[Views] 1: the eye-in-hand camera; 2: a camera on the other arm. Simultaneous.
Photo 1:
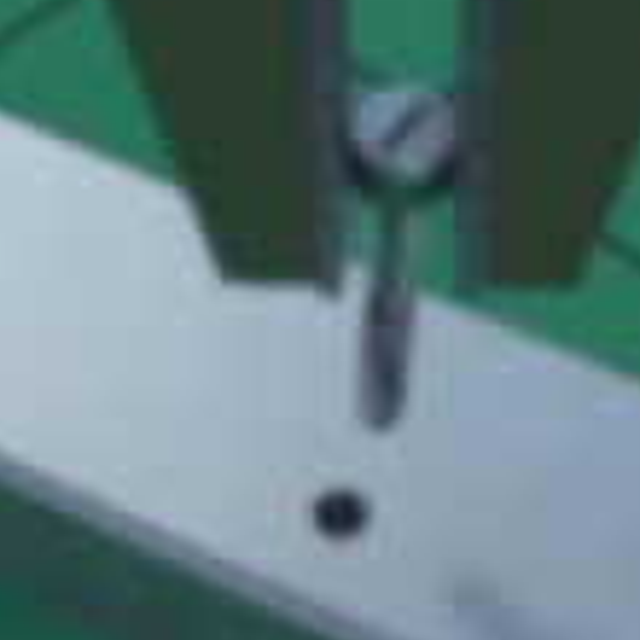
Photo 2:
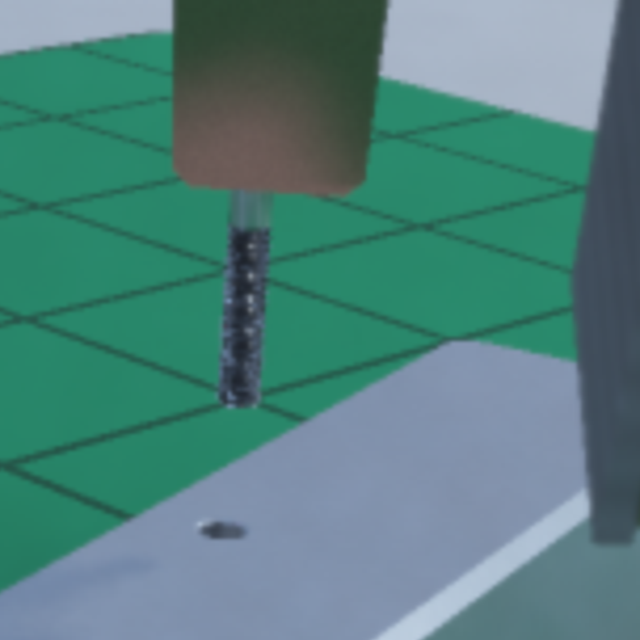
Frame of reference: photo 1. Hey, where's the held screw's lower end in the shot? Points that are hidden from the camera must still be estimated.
(379, 412)
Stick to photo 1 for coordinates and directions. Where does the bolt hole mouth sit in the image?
(340, 512)
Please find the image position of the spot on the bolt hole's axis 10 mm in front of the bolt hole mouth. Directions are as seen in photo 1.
(337, 423)
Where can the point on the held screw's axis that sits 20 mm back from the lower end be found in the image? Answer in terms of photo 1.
(398, 186)
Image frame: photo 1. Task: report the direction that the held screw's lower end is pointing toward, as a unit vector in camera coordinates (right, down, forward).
[-0.06, 0.54, 0.84]
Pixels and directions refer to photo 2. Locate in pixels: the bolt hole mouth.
(222, 529)
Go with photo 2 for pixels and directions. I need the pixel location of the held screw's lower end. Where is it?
(238, 401)
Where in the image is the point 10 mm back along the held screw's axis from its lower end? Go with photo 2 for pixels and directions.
(247, 261)
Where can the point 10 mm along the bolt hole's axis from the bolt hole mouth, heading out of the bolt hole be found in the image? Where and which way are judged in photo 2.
(231, 394)
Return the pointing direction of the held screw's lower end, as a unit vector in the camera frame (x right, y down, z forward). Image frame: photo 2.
[-0.05, 0.87, 0.48]
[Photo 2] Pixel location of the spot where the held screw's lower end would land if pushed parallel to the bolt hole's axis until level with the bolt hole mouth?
(229, 542)
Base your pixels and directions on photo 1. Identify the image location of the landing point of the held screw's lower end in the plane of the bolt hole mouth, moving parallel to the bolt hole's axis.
(380, 505)
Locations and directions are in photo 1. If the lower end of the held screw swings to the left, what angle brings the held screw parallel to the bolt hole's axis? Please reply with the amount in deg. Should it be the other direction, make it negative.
-3
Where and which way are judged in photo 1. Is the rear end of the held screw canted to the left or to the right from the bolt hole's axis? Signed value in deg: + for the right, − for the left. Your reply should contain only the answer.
3
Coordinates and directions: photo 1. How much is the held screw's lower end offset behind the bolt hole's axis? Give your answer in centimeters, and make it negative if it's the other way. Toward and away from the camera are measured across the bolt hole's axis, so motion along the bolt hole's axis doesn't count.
0.05
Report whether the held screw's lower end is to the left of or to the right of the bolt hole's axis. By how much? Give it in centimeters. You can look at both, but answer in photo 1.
Right, 0.25 cm
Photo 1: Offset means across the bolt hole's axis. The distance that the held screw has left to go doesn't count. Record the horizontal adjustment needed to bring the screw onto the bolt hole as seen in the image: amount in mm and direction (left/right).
2.5 mm left
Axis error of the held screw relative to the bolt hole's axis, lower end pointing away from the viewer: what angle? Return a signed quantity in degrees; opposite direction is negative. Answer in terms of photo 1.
0
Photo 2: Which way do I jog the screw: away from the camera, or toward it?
away
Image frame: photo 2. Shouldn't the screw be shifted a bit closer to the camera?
No
